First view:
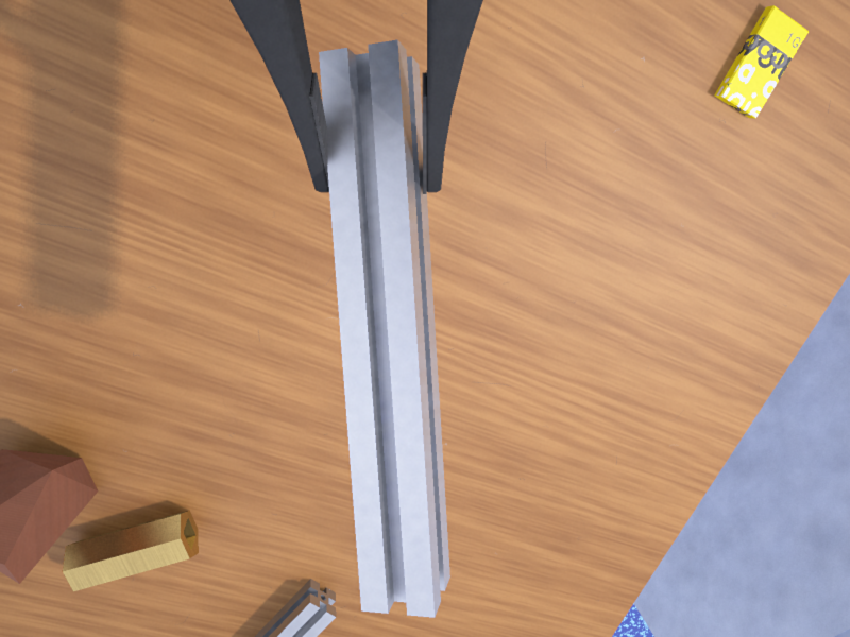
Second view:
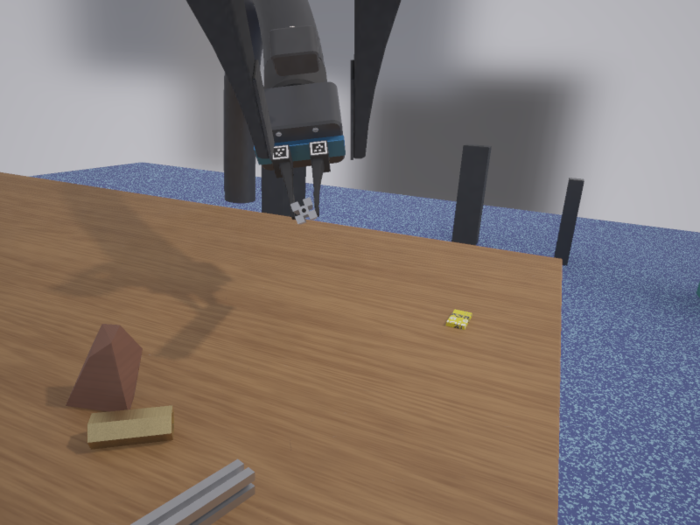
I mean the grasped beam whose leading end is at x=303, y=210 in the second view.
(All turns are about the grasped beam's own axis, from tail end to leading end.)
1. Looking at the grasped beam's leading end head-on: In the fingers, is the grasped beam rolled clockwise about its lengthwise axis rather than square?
No
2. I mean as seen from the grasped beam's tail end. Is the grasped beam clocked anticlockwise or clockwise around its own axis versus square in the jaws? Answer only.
Clockwise
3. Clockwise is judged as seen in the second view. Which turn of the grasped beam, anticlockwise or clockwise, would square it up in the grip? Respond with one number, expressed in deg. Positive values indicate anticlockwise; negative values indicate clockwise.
-14
